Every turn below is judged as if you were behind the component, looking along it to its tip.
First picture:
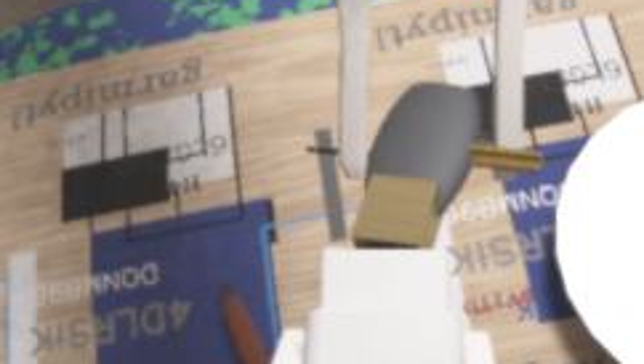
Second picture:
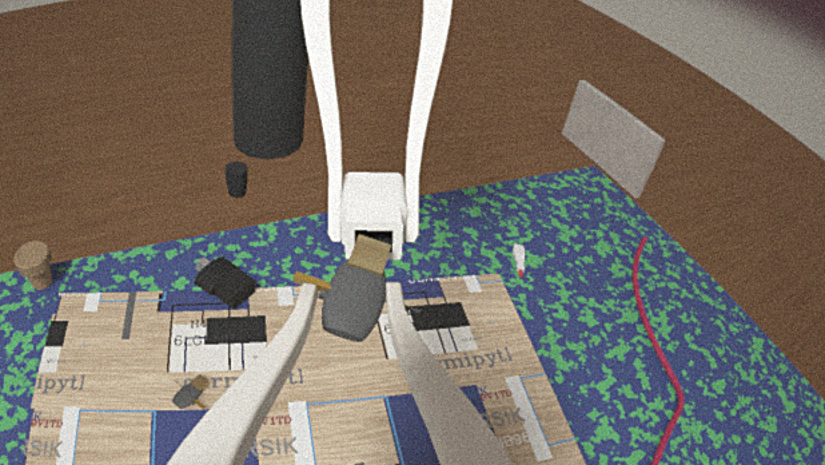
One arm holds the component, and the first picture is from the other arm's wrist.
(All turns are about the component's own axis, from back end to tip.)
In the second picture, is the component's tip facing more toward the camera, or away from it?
away
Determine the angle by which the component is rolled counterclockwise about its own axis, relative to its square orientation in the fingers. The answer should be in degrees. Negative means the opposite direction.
-10.1
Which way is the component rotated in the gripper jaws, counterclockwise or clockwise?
clockwise
